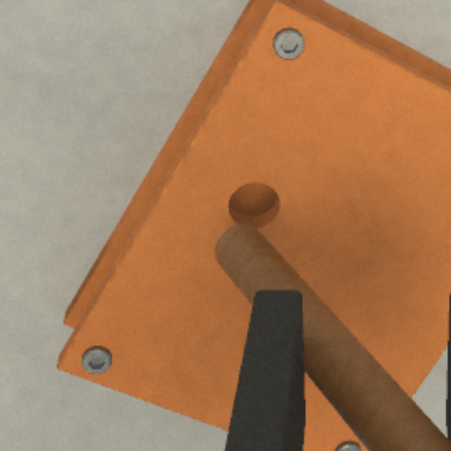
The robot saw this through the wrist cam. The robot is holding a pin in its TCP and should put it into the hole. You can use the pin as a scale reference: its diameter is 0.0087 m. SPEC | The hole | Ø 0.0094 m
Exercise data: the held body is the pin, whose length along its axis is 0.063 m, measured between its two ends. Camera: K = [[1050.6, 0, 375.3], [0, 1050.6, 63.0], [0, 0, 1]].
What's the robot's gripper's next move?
Swing the pin's rear end 20° left and 3° closer to the camera, pivoting on its tip. Shift the pin 4.1 mm right. Then guide it straight in.
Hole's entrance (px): [254, 205]
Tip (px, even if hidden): [235, 243]
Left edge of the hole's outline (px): [228, 209]
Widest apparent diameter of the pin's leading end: 38 px
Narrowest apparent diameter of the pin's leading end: 29 px
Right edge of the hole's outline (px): [279, 201]
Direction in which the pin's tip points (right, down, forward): [-0.51, -0.34, 0.79]
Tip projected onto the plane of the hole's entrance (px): [231, 207]
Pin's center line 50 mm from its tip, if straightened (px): [259, 446]
